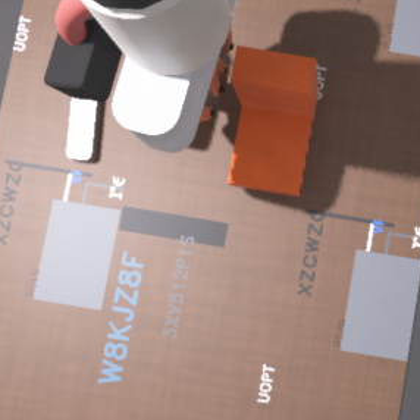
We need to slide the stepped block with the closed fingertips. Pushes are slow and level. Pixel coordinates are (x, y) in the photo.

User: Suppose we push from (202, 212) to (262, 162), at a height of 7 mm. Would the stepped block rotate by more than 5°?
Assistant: Yes.
